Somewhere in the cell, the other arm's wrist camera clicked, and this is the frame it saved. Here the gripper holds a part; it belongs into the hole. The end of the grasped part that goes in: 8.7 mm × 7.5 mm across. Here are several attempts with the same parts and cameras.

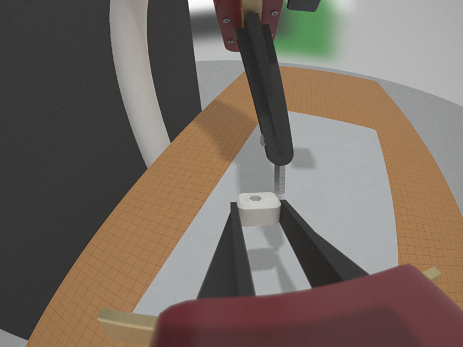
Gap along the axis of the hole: 1.2 mm

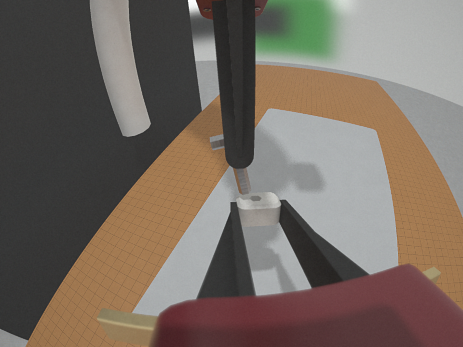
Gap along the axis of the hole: 5.3 mm
